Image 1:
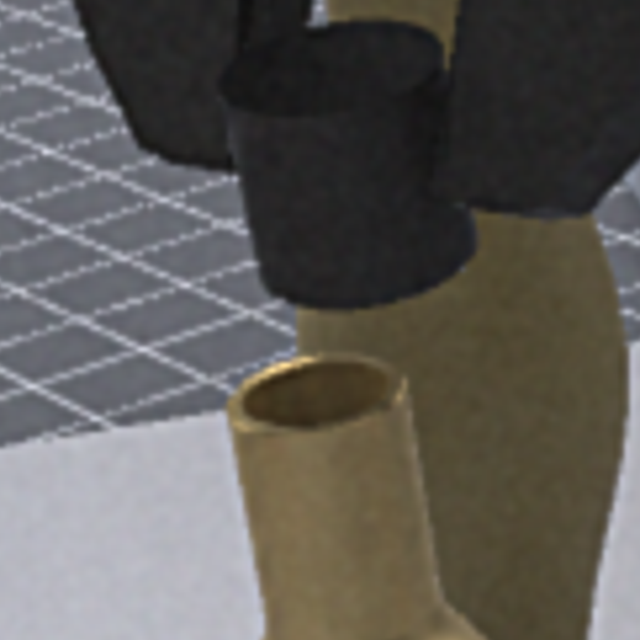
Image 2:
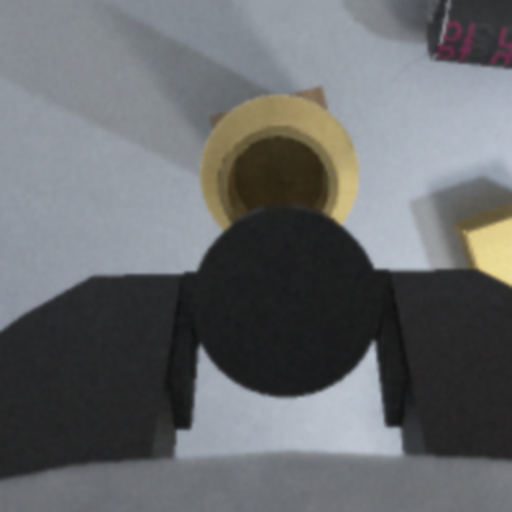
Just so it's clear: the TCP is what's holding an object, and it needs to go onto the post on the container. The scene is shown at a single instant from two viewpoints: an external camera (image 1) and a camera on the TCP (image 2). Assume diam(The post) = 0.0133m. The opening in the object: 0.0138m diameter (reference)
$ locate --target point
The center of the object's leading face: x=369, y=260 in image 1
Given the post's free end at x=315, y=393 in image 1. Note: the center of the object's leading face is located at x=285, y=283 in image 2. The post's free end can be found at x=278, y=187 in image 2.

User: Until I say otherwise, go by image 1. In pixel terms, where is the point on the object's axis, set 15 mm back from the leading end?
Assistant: x=331, y=70

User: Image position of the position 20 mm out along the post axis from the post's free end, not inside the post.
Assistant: x=270, y=134

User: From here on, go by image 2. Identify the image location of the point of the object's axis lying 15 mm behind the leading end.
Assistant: x=286, y=303

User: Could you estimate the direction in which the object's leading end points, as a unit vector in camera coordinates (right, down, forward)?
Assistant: [0.02, -0.04, 1.00]

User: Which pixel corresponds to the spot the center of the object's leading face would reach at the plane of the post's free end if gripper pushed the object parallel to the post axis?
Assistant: x=285, y=274

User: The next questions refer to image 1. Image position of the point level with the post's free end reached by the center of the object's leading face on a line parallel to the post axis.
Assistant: x=382, y=338

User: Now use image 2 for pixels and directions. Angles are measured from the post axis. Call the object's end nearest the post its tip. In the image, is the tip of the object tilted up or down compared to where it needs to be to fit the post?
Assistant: down

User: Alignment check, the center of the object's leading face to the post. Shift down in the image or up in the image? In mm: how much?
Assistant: up, 9 mm

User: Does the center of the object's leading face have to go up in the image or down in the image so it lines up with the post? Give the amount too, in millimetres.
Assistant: up, 9 mm
